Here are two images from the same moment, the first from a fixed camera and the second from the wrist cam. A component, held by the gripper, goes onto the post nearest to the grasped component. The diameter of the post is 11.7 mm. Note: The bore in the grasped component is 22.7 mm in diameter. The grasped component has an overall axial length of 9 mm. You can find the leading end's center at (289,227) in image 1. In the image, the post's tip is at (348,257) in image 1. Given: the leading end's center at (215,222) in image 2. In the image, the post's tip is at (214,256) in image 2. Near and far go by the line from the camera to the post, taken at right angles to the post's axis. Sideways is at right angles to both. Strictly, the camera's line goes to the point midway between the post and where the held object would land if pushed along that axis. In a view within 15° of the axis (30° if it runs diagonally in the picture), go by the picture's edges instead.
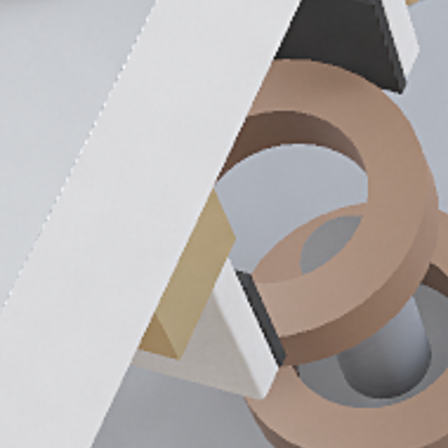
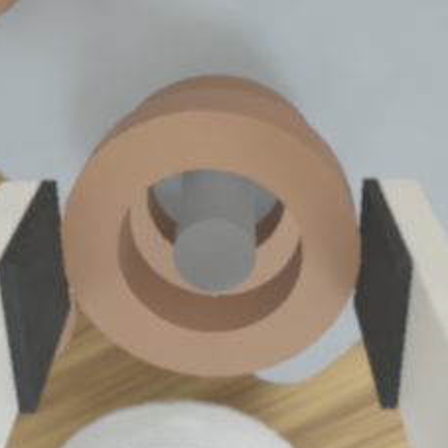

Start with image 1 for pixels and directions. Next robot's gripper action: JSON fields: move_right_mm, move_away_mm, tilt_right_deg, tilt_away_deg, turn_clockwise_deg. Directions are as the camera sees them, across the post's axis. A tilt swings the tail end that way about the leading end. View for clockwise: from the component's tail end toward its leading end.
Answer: {"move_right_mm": 5.2, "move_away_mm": -4.8, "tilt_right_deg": 2, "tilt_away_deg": 2, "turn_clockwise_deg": 0}
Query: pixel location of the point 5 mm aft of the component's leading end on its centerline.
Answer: (280,210)
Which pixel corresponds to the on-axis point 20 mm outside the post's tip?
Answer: (318,179)
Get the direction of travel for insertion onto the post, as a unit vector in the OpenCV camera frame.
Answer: [-0.02, 0.50, 0.87]
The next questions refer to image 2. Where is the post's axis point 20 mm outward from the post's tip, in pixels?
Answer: (212,336)
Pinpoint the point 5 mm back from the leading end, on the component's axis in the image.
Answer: (212,239)
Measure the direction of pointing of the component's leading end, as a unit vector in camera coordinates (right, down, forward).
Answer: [0.04, -0.44, 0.90]
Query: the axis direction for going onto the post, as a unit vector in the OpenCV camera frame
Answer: [-0.02, -0.44, 0.90]
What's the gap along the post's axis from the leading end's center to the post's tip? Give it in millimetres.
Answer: 3.6 mm
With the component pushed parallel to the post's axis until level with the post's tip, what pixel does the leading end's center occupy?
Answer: (215,210)
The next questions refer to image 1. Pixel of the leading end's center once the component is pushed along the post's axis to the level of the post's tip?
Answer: (294,241)
